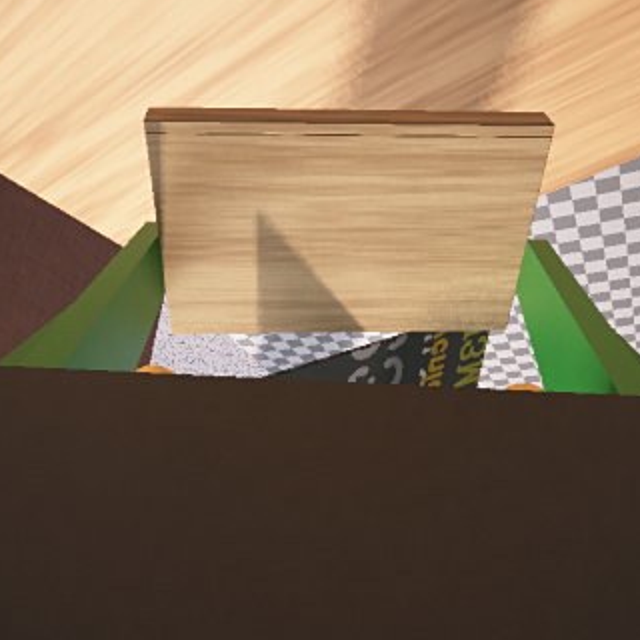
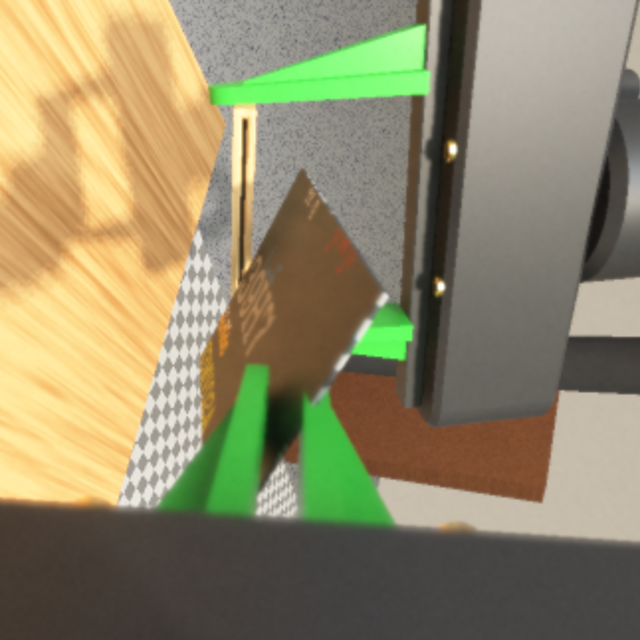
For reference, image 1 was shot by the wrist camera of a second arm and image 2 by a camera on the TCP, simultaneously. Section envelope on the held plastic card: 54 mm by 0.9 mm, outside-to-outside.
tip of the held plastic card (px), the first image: (377, 341)
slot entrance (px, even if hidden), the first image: (341, 323)
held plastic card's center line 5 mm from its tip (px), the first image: (374, 364)
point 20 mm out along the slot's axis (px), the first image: (336, 405)
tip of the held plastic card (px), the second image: (248, 269)
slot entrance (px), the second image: (241, 240)
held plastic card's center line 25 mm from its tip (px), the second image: (256, 304)
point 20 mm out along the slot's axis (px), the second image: (241, 266)
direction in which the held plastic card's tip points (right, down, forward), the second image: [-0.11, -0.56, 0.82]
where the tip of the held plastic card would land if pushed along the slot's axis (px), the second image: (248, 265)
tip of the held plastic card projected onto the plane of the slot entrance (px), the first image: (378, 330)

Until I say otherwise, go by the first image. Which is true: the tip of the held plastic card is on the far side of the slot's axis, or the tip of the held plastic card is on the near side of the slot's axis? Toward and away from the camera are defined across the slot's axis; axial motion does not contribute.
near side

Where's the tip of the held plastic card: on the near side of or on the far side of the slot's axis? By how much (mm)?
near side, 1 mm

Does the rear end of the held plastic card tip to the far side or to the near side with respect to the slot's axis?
near side

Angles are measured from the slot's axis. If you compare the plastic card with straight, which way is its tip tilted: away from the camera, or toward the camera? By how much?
Away from the camera, 4 degrees

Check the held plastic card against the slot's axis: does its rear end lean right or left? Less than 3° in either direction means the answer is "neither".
neither

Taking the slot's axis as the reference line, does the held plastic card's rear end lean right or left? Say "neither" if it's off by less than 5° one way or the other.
neither

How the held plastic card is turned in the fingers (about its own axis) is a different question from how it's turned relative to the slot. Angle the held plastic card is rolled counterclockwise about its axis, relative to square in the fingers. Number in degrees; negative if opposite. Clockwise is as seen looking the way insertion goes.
-26

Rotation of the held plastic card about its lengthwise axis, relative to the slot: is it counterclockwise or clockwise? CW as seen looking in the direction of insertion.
clockwise

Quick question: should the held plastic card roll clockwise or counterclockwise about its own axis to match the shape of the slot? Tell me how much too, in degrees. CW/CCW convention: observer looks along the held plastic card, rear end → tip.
counterclockwise, 26°

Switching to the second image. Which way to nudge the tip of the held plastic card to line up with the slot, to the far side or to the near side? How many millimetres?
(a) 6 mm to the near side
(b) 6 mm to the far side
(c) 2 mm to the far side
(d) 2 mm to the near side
a

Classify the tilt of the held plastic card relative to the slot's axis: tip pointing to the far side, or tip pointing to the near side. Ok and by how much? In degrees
far side, 1°

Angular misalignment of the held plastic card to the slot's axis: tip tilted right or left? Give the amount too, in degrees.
left, 3°
